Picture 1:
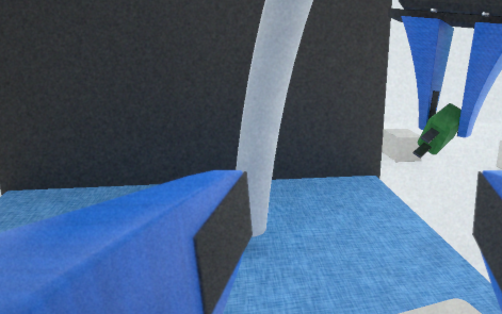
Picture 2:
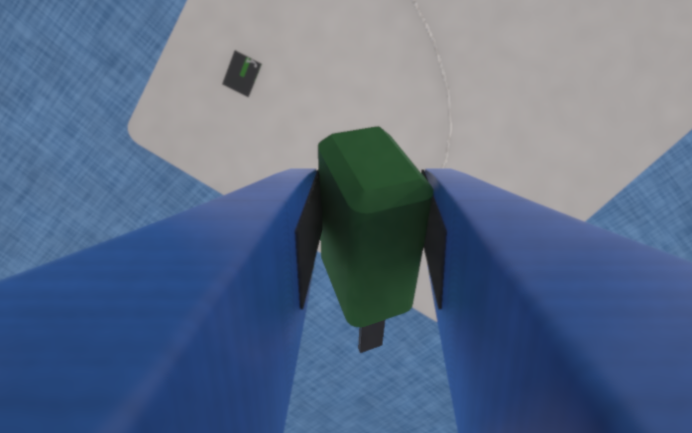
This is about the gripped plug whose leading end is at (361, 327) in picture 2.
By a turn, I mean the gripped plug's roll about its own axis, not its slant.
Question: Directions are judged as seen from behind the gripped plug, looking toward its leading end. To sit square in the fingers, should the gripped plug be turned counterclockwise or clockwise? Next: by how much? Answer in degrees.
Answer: 22° clockwise
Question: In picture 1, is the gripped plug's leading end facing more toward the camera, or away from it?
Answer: toward
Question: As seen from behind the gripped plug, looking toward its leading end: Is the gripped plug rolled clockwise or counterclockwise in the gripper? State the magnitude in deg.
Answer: 22° counterclockwise
